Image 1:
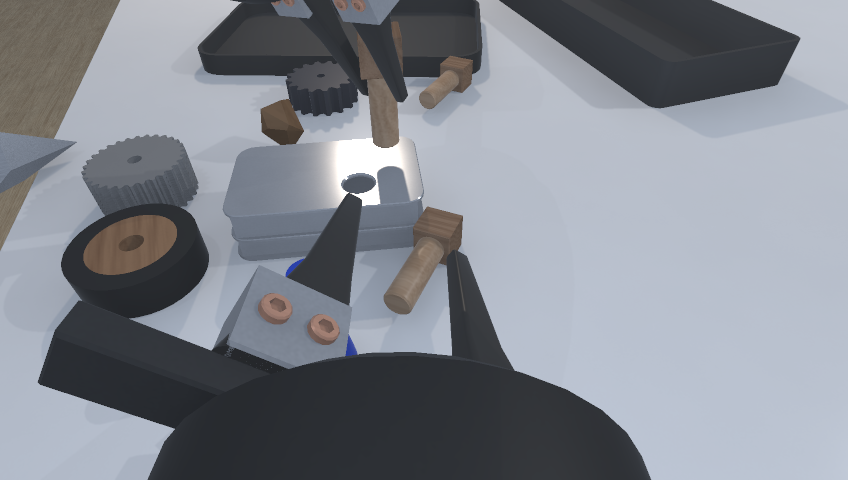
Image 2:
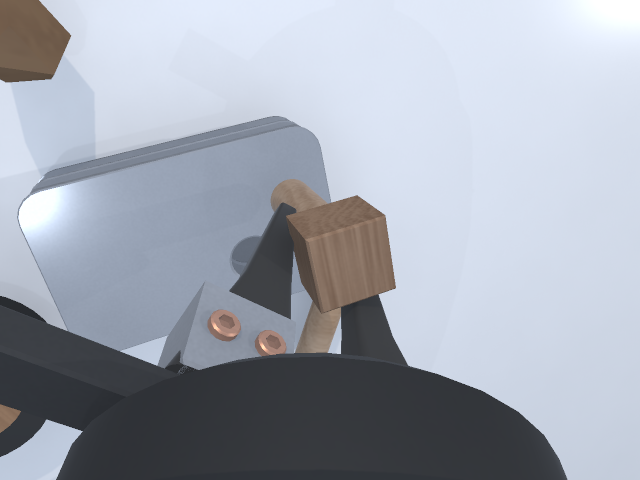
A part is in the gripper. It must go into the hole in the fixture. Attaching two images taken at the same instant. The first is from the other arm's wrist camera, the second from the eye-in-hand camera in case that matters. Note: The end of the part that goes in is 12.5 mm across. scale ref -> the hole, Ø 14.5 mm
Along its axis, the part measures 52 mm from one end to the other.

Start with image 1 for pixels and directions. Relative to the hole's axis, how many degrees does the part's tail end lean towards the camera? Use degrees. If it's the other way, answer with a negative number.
0
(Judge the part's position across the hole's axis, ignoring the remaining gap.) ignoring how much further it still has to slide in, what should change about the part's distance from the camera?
make it closer
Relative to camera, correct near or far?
Near
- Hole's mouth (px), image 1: (358, 183)
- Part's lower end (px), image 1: (386, 141)
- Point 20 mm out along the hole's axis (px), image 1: (354, 145)
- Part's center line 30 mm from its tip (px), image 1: (381, 81)
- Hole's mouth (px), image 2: (254, 258)
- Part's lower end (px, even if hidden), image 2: (290, 199)
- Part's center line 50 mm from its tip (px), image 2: (350, 263)
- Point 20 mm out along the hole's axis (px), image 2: (267, 285)
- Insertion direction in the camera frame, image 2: [-0.31, -0.33, 0.89]
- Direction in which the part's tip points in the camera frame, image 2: [-0.31, -0.33, 0.89]
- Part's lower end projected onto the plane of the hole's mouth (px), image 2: (283, 191)
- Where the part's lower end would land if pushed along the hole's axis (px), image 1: (387, 157)
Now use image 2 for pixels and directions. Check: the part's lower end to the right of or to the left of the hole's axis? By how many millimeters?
Right, 10.2 mm
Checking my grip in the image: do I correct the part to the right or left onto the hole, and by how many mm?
Left, 10.2 mm
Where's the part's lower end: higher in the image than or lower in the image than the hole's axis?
Higher
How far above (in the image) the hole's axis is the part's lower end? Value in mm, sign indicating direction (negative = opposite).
21.4
